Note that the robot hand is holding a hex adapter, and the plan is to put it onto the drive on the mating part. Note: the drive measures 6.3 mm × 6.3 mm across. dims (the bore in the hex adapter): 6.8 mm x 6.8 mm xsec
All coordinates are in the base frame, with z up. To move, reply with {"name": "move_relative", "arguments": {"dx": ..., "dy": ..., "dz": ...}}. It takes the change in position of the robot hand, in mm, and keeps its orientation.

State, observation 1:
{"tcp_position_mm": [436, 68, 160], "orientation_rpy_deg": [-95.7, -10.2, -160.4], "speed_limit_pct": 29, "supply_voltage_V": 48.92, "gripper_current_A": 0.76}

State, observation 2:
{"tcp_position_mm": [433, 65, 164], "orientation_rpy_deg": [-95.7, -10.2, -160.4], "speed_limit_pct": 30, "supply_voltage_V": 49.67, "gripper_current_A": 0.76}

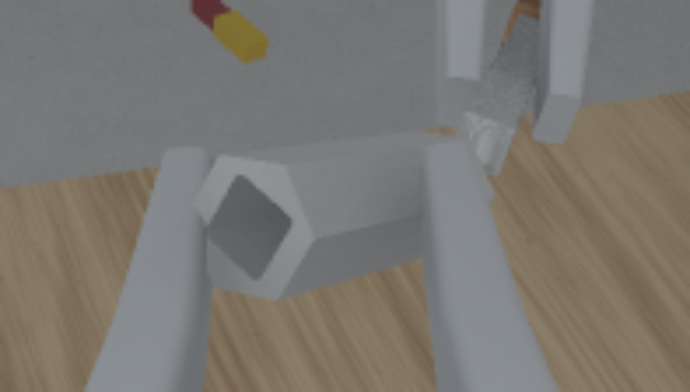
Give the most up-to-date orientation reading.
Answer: [-95.7, -10.2, -160.4]

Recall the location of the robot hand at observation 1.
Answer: [436, 68, 160]
